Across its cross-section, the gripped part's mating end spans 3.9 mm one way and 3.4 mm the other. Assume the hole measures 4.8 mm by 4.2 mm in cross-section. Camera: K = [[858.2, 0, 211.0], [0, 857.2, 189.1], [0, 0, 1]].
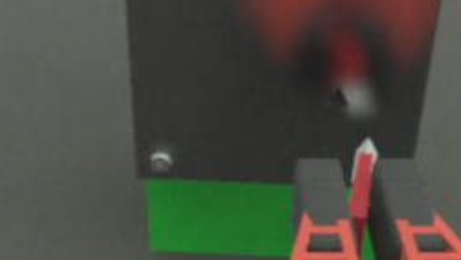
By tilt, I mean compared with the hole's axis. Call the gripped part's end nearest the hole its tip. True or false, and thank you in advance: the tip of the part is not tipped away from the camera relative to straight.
False
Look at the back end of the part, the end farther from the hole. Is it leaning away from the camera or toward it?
Toward it
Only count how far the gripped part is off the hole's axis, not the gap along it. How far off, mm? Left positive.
-4.6 mm
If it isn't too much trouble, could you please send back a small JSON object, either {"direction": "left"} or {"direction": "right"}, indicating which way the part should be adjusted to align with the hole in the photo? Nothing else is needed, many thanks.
{"direction": "left"}
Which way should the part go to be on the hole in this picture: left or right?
left
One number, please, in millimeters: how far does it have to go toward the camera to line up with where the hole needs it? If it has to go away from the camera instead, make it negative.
+7.1 mm
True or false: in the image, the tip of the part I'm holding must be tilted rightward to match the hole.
False
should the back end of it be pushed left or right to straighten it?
right
